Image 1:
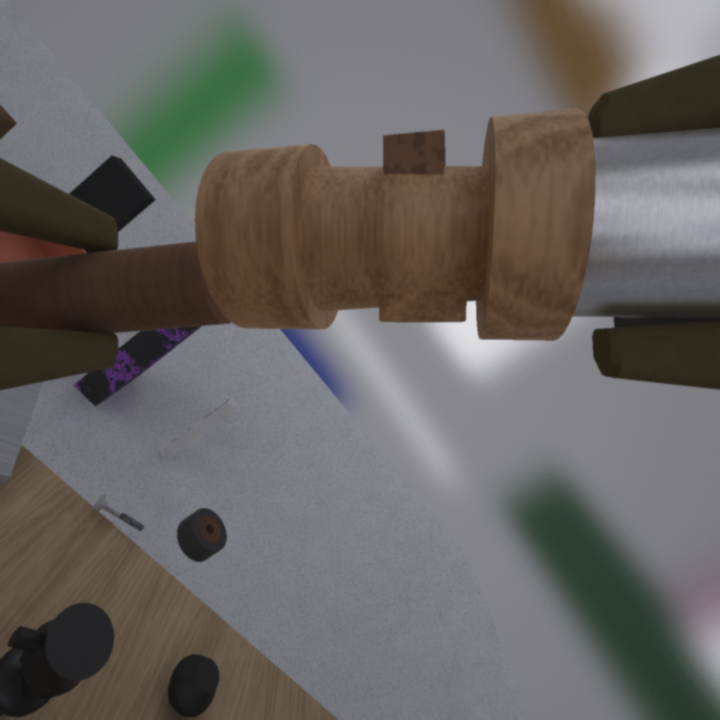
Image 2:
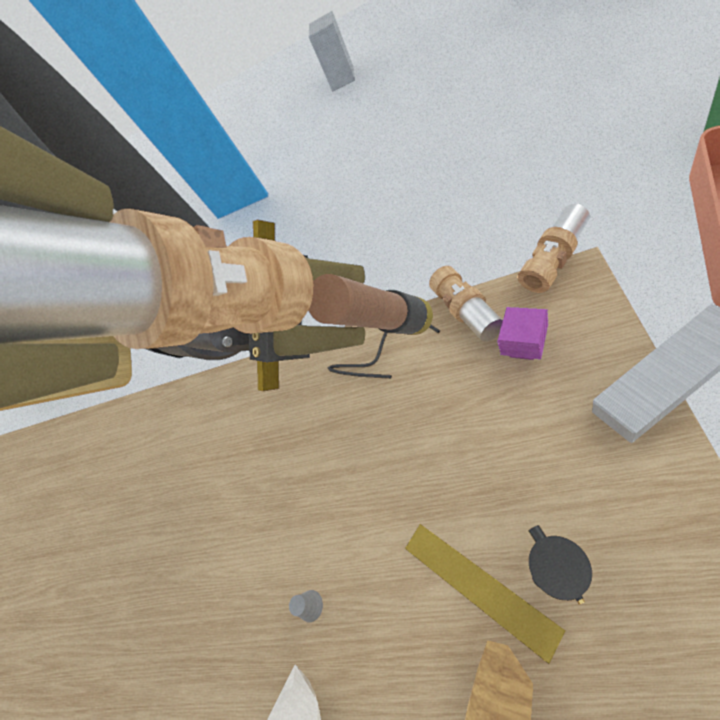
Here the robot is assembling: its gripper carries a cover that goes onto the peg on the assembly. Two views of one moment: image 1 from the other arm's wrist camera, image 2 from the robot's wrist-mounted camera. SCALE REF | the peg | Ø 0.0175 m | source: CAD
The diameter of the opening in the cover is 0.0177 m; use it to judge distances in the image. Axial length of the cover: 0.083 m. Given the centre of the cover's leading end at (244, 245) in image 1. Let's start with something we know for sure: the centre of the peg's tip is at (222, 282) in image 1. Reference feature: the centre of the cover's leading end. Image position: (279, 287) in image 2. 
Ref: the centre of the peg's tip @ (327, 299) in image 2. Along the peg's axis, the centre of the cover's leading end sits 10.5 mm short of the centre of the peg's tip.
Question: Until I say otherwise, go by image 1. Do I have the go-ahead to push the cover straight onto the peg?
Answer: Not yet. Tilt the cover's rear end 4° up in the image and 6° away from the camera, pivoting on its leading end. Move the cover 0.65 cm down in the image and 1.13 cm away from the camera. Then slide it straight on.
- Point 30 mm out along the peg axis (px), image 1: (363, 269)
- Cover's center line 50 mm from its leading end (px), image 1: (550, 234)
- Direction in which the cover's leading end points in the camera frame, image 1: [-0.98, -0.03, 0.21]
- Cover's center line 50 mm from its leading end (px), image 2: (133, 281)
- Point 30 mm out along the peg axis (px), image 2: (273, 288)
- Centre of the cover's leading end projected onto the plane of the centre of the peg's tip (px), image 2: (297, 290)
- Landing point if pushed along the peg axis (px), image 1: (188, 251)
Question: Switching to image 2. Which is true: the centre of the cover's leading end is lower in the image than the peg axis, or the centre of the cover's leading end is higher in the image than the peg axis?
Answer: Higher
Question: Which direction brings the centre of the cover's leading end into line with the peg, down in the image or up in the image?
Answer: Down
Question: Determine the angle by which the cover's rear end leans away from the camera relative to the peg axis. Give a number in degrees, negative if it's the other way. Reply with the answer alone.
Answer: 4
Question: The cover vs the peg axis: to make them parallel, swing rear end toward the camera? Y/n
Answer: Yes
